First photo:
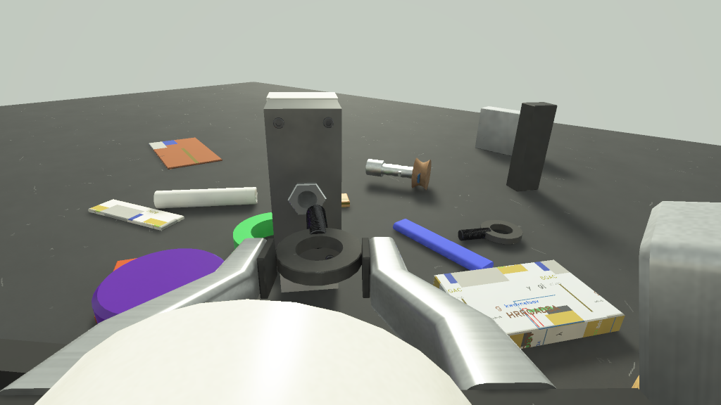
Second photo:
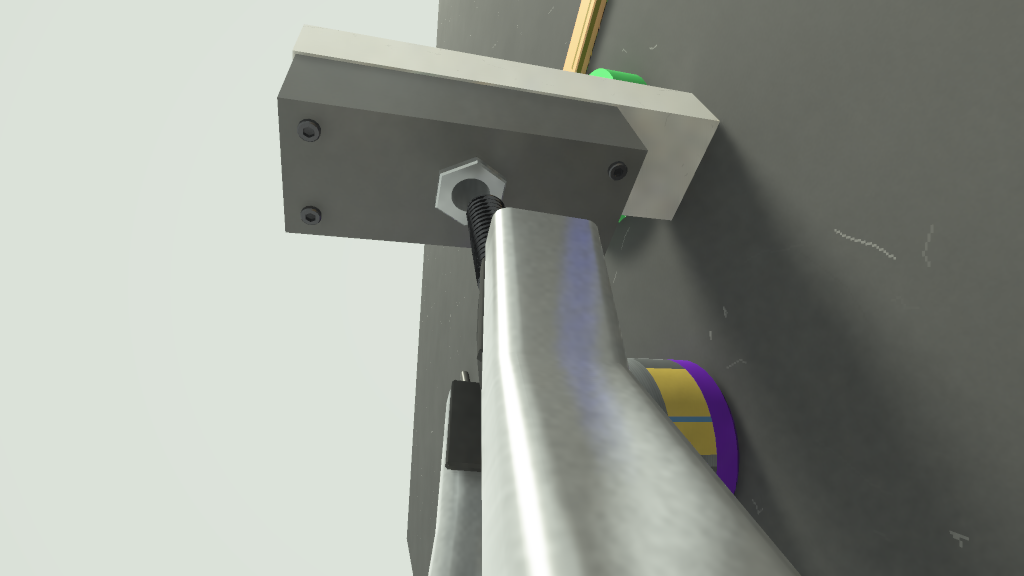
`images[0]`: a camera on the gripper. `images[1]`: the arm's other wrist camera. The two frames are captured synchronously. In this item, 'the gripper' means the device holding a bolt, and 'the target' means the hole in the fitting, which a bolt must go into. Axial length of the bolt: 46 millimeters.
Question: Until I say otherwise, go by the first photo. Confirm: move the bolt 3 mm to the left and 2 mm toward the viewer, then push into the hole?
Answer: Yes. It's already straight, so go ahead.
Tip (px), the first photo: (315, 212)
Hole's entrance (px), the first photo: (307, 199)
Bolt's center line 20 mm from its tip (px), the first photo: (317, 236)
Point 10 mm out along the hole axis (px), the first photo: (307, 209)
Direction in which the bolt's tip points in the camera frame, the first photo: [-0.15, -0.41, 0.90]
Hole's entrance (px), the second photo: (470, 195)
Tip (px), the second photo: (485, 210)
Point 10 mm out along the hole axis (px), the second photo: (475, 221)
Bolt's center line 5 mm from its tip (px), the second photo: (488, 224)
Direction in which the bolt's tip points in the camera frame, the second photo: [-0.15, -0.66, 0.73]
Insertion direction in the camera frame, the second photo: [-0.15, -0.66, 0.73]
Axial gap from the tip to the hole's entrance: 10 mm
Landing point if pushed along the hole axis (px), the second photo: (479, 183)
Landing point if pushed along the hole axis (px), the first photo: (314, 202)
